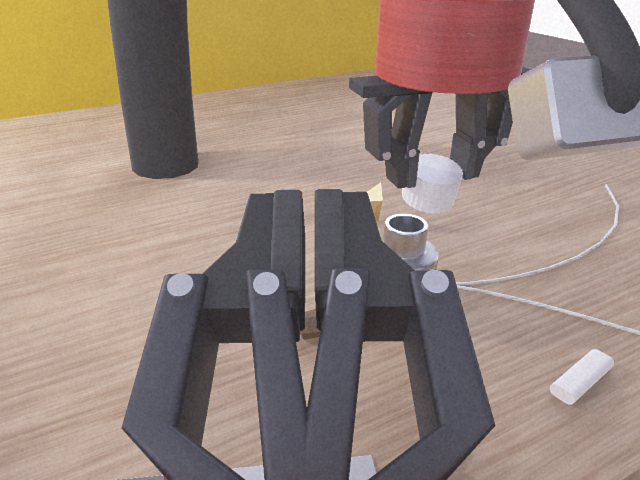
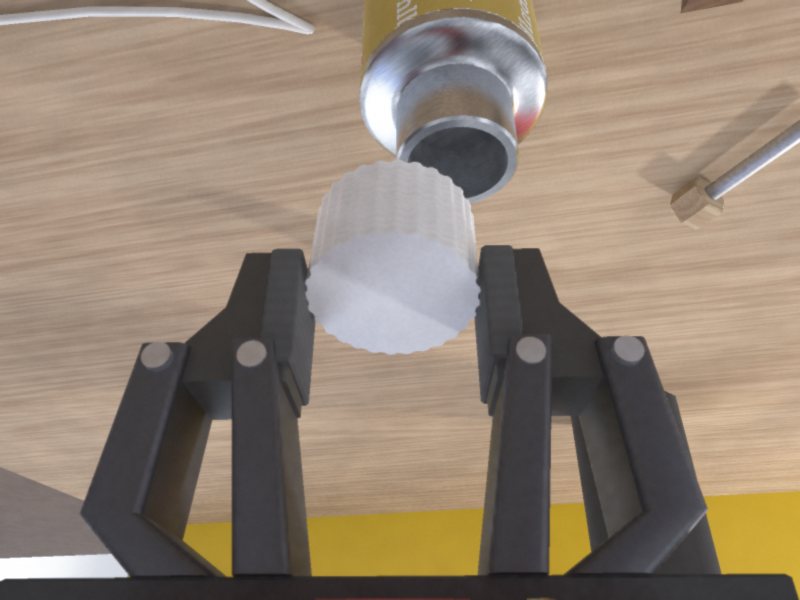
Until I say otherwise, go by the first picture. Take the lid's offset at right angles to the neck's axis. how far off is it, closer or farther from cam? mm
farther, 7.9 mm
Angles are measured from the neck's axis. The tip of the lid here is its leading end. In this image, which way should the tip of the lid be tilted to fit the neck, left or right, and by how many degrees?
Right, 6.8 degrees
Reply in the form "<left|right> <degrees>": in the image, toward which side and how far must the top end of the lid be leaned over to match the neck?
left 6.8
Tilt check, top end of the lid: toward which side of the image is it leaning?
Right
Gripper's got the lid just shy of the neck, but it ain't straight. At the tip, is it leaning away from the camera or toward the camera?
Away
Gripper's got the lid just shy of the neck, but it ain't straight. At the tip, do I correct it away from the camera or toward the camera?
Toward
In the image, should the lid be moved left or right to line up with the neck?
Left
